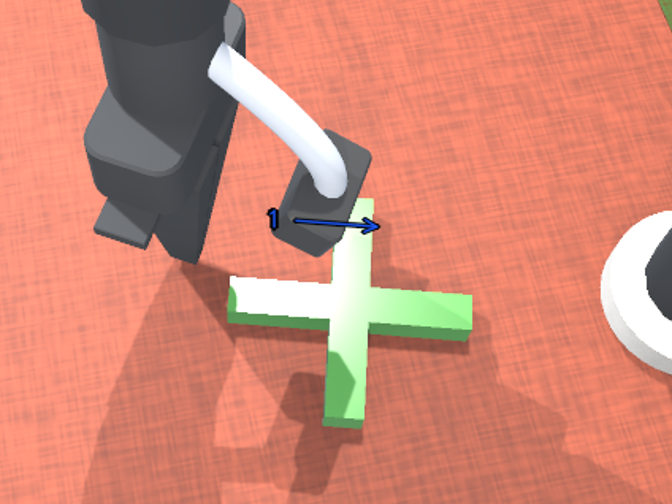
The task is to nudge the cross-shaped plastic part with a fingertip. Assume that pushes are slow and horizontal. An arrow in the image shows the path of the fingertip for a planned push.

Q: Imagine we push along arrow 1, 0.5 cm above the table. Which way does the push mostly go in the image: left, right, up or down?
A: right

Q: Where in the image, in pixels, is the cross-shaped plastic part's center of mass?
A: (348, 309)

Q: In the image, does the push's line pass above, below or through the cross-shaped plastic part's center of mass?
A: Above it

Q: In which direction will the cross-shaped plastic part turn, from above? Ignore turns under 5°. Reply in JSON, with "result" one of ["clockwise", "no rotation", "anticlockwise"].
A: {"result": "clockwise"}
